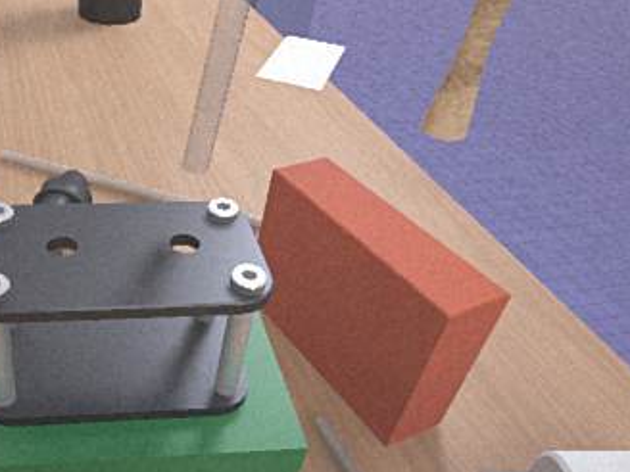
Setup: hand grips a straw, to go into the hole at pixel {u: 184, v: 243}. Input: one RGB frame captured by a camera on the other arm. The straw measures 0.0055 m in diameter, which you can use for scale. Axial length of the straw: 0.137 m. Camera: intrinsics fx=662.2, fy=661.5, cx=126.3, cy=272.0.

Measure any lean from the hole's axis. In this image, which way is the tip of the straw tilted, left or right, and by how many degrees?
Left, 6 degrees

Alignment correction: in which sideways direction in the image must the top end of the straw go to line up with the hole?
Left

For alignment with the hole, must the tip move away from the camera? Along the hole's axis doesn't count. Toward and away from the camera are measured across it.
no

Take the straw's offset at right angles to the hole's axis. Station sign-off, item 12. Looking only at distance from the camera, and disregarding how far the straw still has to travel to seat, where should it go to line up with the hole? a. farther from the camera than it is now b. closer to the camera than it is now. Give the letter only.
b

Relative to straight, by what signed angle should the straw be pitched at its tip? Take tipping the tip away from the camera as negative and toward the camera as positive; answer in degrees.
-3°
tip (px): (194, 167)
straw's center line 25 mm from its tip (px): (224, 46)
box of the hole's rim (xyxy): [169, 233, 200, 252]
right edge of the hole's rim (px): (200, 244)
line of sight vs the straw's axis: 63°
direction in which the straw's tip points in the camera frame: [-0.15, 0.78, 0.60]
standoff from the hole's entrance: 11.1 mm
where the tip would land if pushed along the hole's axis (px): (189, 212)
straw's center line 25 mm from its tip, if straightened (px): (210, 47)
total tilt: 7°
